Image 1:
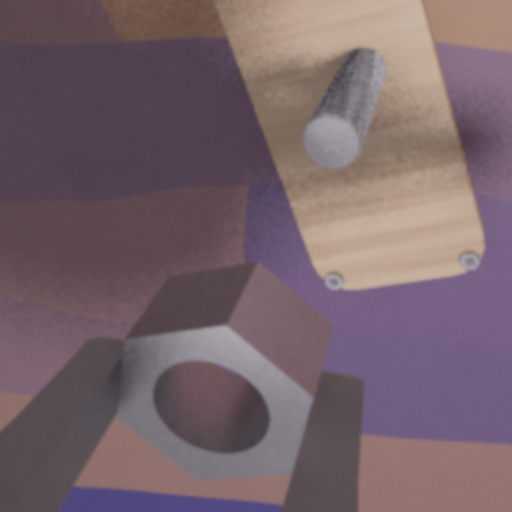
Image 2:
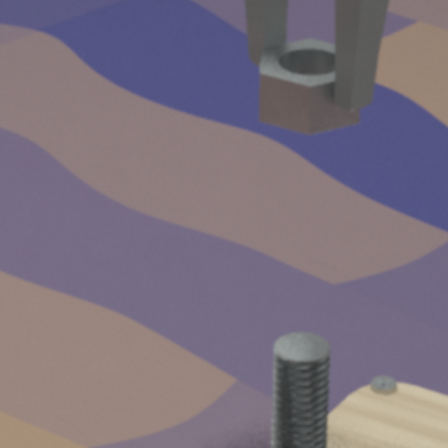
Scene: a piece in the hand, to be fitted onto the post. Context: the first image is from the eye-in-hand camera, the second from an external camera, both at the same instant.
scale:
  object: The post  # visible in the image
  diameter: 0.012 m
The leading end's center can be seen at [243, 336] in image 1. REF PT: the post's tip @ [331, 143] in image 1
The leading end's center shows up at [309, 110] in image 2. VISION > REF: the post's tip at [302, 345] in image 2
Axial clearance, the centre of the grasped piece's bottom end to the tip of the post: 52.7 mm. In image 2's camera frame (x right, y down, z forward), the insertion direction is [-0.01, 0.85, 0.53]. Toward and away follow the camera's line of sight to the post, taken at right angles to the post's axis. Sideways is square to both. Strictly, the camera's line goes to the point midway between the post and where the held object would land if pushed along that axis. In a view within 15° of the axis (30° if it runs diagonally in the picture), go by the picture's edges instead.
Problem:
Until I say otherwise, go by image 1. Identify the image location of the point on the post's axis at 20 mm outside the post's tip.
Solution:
[307, 195]

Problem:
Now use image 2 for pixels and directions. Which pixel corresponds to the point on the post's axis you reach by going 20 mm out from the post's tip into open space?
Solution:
[304, 259]

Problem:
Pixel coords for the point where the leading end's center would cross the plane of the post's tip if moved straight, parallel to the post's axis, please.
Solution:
[301, 345]

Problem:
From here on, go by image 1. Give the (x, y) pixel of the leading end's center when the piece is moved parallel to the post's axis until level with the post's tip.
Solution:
[331, 143]

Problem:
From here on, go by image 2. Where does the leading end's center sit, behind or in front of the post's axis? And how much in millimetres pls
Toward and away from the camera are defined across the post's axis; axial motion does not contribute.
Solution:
0.1 mm in front

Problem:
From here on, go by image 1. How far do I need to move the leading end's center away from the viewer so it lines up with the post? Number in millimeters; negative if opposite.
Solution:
0.1
